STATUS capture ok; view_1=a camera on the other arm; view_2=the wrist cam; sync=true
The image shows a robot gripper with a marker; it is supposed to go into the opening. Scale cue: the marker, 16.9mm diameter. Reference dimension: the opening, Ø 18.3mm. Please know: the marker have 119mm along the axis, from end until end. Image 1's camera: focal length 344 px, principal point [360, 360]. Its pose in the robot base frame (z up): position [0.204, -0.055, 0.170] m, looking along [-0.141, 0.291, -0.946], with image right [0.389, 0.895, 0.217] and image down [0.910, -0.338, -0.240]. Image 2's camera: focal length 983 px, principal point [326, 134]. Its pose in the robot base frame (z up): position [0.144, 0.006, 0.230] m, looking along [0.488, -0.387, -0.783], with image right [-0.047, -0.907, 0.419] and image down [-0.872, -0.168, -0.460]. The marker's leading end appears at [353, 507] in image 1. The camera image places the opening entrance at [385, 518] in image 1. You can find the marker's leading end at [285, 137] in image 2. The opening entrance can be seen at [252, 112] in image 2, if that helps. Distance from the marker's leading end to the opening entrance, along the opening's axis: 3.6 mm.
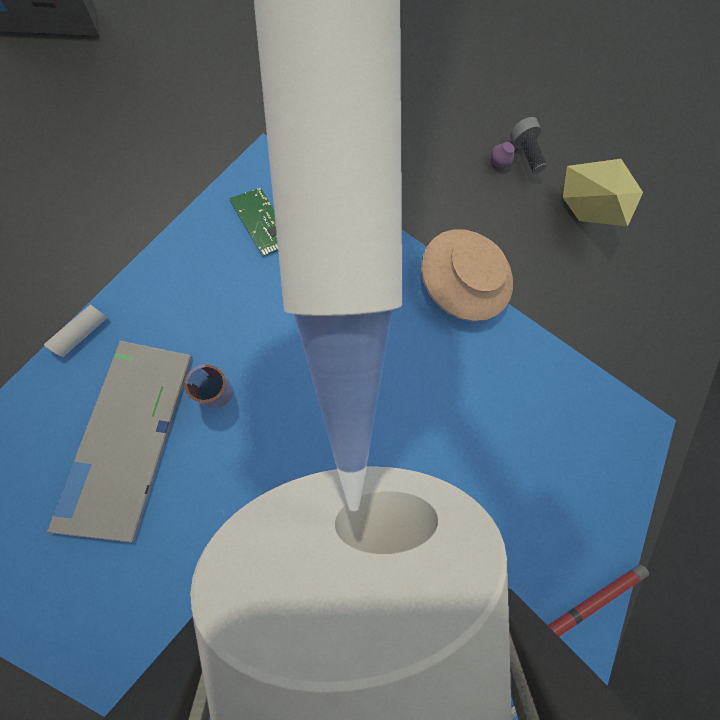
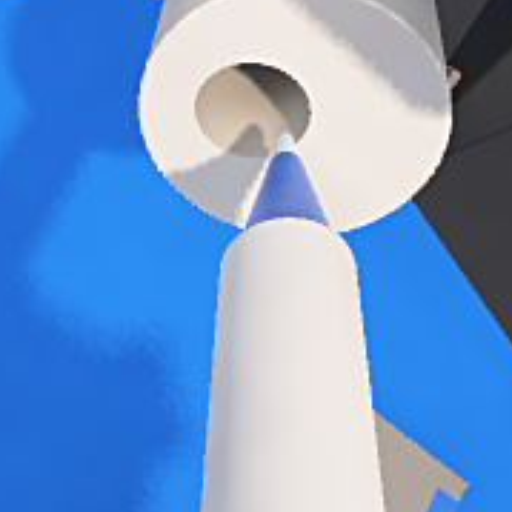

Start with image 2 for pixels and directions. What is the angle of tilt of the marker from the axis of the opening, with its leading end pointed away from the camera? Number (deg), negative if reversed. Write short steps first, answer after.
Leading end at [285, 137]
50 mm back along its center line: [289, 361]
If it were straight, that would be at [268, 401]
The difference has a component of 38.1 px towards the camera
At about 5.82 px/mm, that's 38.1 / 5.82 = 6.5 mm
Its back end leans asin(6.5 / 50) = 7° that way, so its leading end points away from the camera
Answer: 7

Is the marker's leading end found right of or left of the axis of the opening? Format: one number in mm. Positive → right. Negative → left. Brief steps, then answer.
Leading end at [285, 137], opening at [252, 112]
Gap along the axis ≈ 3.6 mm
Pushed straight in, it lands at [286, 123]
Its miss has a component of 34.5 px right
Scale that way ≈ 6.39 px/mm
Offset = 34.5 / 6.39 = 5.4 mm
Answer: 5.4

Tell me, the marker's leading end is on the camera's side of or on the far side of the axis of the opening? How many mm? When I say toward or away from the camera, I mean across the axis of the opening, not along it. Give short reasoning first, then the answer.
Image 2: leading end at [285, 137], opening at [252, 112]
Image 1: leading end at [353, 507], opening at [385, 518]
Let g be the gap along the axis, d the offset away from image 2's camera, and s the offset to the right in image 2
s ≈ 5.4 mm
In image 2 it looks 3.3 mm out along the axis: 0.58 g + 0.81 d - 0.02 s = 3.3
In image 1 it looks 1.9 mm out along the axis: 0.84 g + 0.43 d - 0.33 s = 1.9
Solving: g = 3.5 mm, d = 1.7 mm
Answer: Far side, 1.7 mm

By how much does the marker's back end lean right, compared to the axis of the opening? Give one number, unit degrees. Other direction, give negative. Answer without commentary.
2
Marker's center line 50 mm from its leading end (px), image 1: [337, 188]
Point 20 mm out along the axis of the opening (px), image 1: [376, 409]
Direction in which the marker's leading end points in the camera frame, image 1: [0.04, 0.96, 0.26]
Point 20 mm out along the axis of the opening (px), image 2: [243, 195]
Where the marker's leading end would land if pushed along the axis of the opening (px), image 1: [355, 526]
